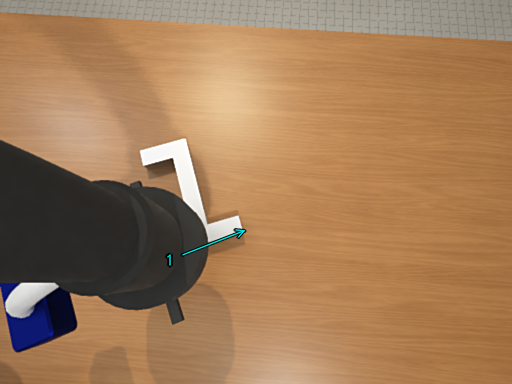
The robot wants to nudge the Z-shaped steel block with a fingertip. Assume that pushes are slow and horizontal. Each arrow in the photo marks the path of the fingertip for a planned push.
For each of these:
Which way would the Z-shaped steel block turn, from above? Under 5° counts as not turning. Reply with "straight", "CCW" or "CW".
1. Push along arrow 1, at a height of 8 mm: CCW
